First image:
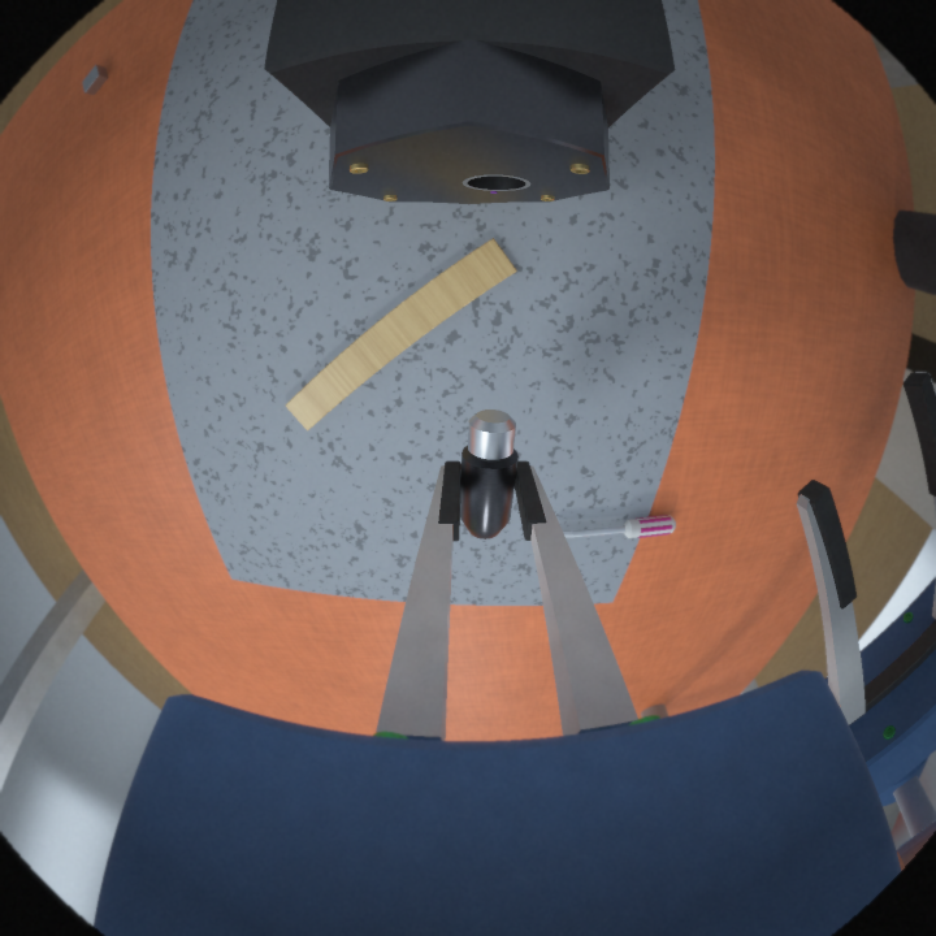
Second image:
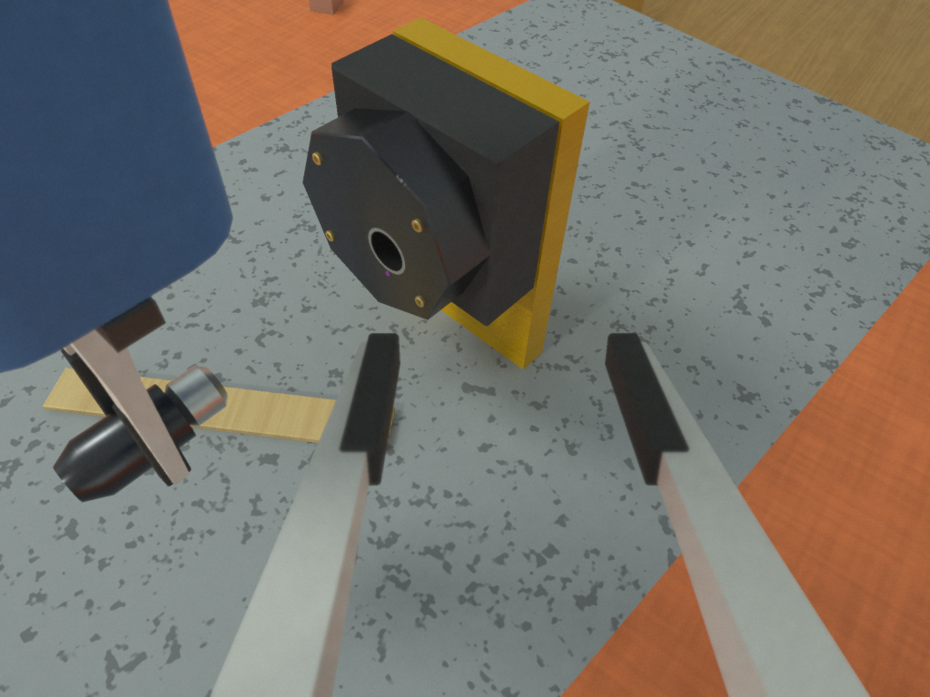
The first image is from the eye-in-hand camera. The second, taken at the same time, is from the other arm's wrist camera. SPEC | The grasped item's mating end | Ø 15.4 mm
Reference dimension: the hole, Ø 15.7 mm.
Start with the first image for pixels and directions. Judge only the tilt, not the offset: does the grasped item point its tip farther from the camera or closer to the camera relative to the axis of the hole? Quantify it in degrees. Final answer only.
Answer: 2 degrees closer

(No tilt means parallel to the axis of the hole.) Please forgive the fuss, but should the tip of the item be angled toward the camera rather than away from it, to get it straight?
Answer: No

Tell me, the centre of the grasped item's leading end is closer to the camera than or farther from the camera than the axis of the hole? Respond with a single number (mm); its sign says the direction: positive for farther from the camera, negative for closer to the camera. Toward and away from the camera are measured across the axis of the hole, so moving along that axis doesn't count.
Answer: 5.0

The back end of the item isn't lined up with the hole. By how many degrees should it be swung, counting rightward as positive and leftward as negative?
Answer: +2°

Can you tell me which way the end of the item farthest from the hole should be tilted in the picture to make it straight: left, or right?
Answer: Right

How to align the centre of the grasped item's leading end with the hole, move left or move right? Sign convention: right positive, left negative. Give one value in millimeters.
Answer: 0.0

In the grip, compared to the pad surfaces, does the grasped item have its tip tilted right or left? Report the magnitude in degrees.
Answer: 2 degrees right
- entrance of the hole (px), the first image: [496, 183]
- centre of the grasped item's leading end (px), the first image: [493, 415]
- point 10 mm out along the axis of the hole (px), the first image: [496, 216]
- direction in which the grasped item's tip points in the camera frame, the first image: [0.04, -0.85, -0.53]
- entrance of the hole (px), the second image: [386, 251]
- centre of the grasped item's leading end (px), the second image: [216, 381]
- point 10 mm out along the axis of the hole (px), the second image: [364, 266]
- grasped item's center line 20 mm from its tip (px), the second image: [157, 422]
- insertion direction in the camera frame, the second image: [0.67, -0.57, 0.47]
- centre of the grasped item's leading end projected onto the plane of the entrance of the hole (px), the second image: [388, 262]
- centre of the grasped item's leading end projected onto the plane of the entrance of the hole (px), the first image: [496, 187]
